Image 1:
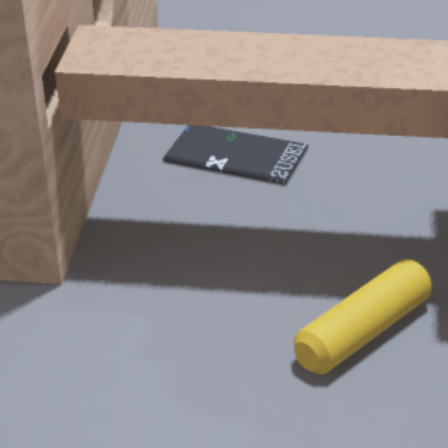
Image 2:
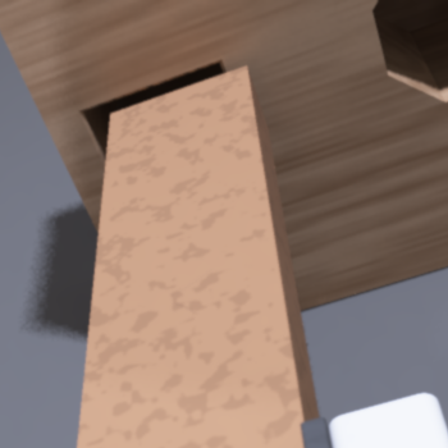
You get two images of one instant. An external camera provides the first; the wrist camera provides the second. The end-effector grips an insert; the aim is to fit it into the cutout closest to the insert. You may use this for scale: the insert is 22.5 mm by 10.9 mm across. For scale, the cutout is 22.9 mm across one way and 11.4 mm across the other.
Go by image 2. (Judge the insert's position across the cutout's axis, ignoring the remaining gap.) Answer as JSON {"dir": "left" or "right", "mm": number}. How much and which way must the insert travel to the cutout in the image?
{"dir": "left", "mm": 4.2}
